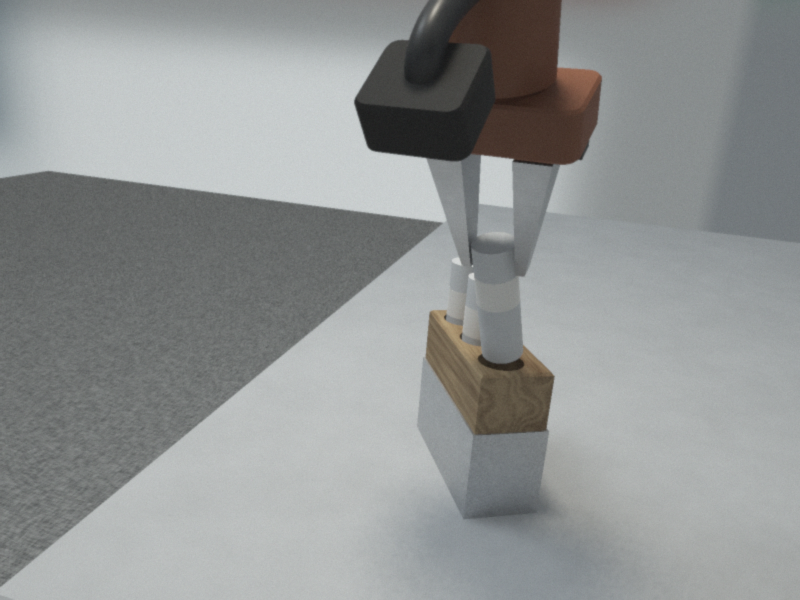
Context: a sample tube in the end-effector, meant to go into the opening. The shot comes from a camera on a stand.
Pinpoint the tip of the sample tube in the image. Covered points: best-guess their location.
(502, 351)
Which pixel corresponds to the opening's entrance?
(500, 361)
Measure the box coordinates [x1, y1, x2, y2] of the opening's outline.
[477, 351, 524, 370]
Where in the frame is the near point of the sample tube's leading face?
(501, 363)
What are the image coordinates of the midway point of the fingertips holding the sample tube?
(495, 267)
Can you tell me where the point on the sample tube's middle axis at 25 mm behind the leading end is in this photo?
(499, 319)
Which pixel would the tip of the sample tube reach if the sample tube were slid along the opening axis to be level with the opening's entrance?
(501, 360)
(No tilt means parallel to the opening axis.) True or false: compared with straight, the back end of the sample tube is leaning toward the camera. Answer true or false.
true
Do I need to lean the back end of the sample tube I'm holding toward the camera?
No.
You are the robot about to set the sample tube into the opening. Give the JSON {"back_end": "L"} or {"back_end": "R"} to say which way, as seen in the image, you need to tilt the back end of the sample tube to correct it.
{"back_end": "R"}
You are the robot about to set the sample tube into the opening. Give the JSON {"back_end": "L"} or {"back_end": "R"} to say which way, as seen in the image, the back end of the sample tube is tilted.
{"back_end": "L"}
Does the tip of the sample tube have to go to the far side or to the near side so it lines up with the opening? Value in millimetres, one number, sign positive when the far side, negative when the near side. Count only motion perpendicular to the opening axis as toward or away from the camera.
-1.3
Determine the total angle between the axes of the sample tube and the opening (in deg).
19
